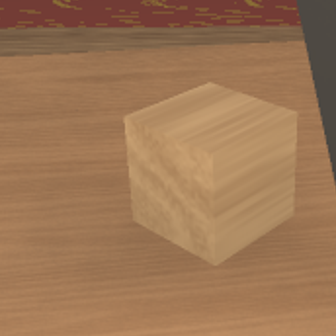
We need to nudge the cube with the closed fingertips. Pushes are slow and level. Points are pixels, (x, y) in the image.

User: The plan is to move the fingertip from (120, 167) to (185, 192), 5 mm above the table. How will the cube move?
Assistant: It slides along with almost no turn.

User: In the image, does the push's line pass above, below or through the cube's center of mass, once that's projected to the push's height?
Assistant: Through it

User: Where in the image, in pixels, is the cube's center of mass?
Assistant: (212, 168)
